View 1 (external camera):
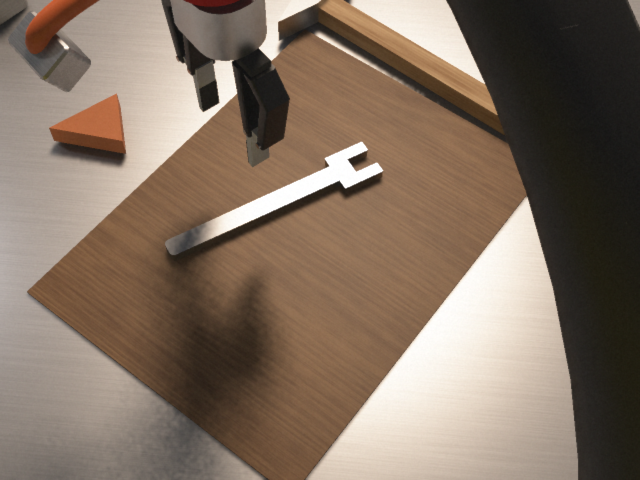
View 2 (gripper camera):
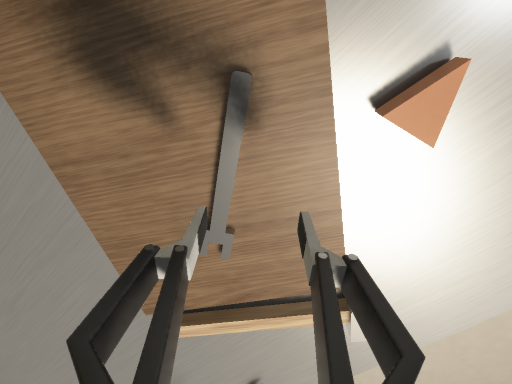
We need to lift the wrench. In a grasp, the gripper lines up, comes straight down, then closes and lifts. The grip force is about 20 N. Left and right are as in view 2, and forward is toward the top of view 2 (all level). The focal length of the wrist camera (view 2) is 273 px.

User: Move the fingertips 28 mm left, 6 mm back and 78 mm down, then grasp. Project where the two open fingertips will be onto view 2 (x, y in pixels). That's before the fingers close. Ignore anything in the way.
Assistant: [191, 172] and [257, 175]

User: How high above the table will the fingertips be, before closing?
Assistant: 6 mm

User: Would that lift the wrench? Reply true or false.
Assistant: true
